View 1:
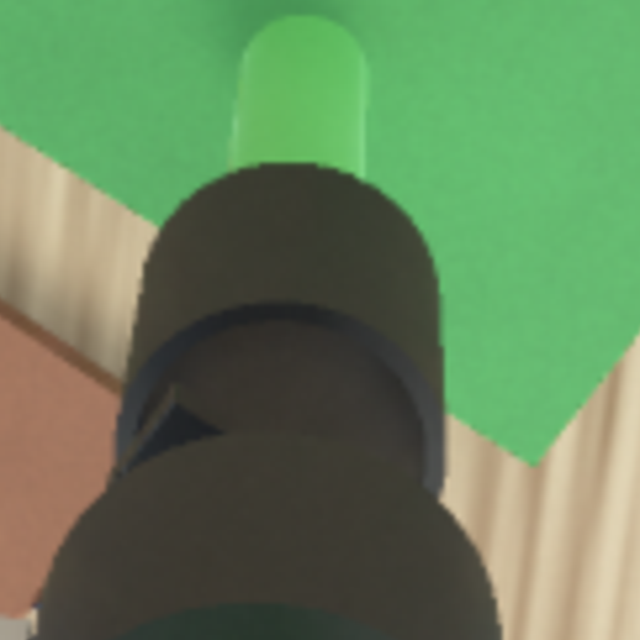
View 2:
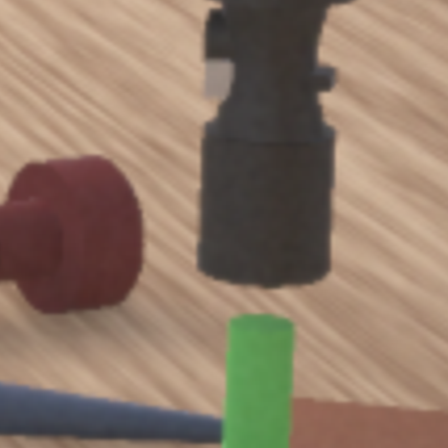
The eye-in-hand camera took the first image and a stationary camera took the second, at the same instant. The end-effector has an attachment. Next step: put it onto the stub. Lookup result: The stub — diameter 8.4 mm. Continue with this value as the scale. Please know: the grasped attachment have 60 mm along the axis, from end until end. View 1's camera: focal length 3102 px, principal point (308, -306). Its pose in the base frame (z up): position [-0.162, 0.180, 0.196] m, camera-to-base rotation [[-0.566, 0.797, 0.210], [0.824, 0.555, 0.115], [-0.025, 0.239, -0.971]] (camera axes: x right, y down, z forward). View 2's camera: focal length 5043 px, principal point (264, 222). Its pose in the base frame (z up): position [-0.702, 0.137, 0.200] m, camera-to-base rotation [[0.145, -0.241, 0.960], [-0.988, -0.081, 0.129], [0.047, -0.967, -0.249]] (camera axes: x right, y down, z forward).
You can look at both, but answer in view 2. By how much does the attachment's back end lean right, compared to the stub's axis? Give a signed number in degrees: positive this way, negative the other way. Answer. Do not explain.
0
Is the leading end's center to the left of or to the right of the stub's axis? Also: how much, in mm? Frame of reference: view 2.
Left, 0.2 mm
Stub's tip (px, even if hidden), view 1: (290, 248)
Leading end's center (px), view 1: (290, 298)
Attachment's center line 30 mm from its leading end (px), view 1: (272, 575)
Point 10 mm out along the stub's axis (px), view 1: (285, 323)
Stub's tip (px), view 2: (262, 322)
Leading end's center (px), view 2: (263, 270)
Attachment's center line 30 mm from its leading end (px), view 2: (273, 36)
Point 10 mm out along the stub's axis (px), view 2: (265, 245)
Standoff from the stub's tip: 6.8 mm
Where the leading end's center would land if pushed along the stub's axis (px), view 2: (260, 322)
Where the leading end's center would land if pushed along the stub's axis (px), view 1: (293, 248)
